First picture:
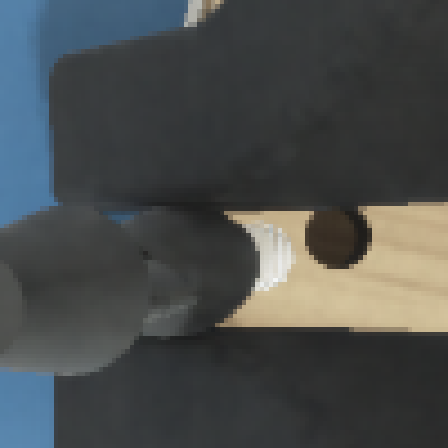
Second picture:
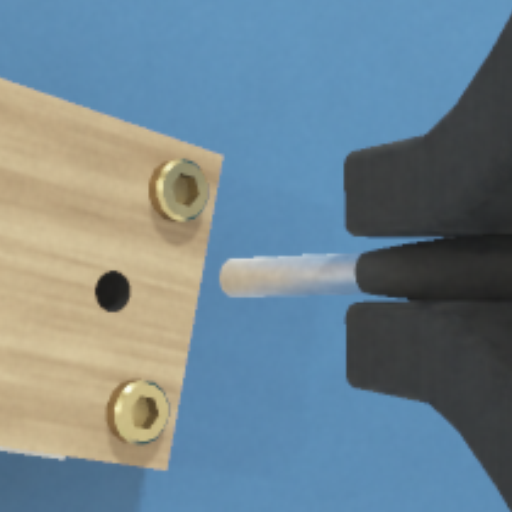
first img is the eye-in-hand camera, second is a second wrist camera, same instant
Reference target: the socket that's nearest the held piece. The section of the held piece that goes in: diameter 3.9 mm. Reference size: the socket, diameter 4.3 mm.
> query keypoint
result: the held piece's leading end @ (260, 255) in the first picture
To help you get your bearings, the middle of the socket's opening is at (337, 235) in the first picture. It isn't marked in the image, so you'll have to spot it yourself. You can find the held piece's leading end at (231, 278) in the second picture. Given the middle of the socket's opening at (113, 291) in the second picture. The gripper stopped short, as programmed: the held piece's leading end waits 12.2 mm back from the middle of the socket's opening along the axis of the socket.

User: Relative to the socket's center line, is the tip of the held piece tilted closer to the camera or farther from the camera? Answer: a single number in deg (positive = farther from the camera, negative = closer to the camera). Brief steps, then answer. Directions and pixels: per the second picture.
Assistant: If it were straight, the held piece would be seen about 38° from end-on
It's seen about 50° from end-on
Its tail end leans 50 - 38 = 12° farther from the camera, so its tip points closer to the camera
Answer: -12
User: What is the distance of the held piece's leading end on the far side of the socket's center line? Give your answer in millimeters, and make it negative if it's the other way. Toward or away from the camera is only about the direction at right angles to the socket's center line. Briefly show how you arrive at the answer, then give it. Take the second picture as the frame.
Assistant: Tip at (231, 278), socket at (113, 291)
Gap along the axis ≈ 12.2 mm
Pushed straight in, it lands at (161, 278)
Its miss has a component of 48.4 px farther from the camera
Scale that way ≈ 8.07 px/mm
Offset = 48.4 / 8.07 = 6.0 mm
Answer: 6.0
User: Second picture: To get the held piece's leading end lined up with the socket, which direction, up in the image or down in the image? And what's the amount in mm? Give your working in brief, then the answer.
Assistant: Tip at (231, 278), socket at (113, 291)
Gap along the axis ≈ 12.2 mm
Pushed straight in, it lands at (161, 278)
Its miss has a component of 13.2 px up in the image
Scale that way ≈ 9.55 px/mm
Offset = 13.2 / 9.55 = 1.4 mm
Answer: Down, 1.4 mm
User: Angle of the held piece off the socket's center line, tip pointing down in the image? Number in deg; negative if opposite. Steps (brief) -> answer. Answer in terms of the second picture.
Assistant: Tip at (231, 278)
30 mm back along its center line: (495, 268)
If it were straight, that would be at (451, 277)
The difference has a component of 10.3 px up in the image
At about 11.73 px/mm, that's 10.3 / 11.73 = 0.9 mm
Its tail end leans asin(0.9 / 30) = 2° that way, so its tip points down in the image
Answer: 2
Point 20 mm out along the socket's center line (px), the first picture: (381, 230)
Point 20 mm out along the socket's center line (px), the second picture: (231, 292)
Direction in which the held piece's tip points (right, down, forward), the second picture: [-0.82, 0.05, 0.57]
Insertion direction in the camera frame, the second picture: [-0.69, 0.03, 0.73]
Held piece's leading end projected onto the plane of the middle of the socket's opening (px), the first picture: (243, 256)
